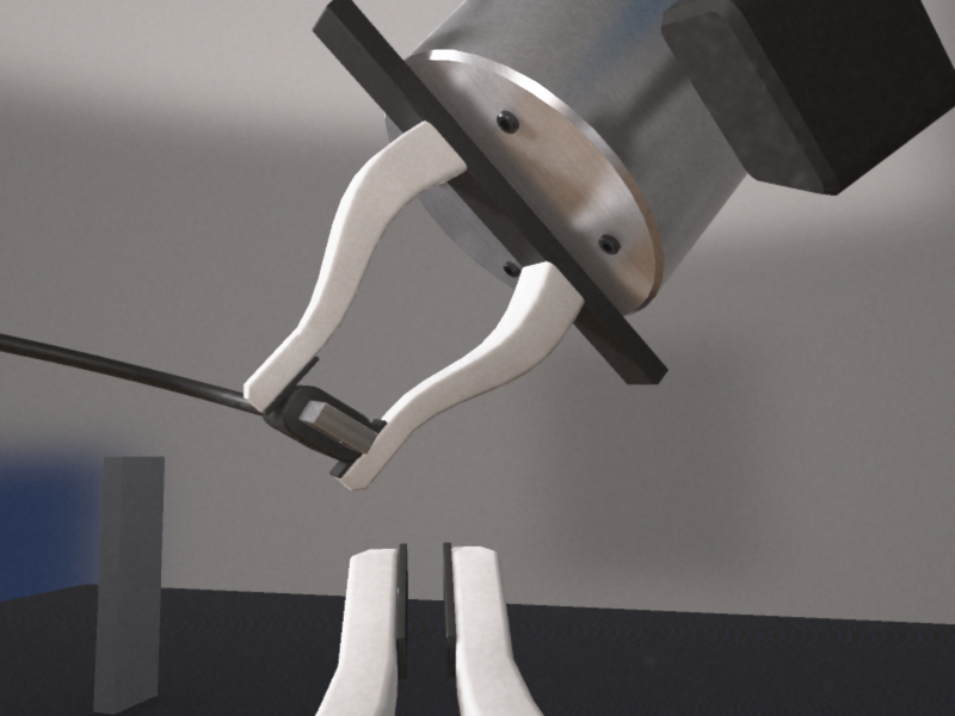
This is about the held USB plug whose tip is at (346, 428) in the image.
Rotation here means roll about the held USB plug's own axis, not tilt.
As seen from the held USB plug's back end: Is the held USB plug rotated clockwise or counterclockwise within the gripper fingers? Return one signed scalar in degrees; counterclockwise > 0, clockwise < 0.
-11.3
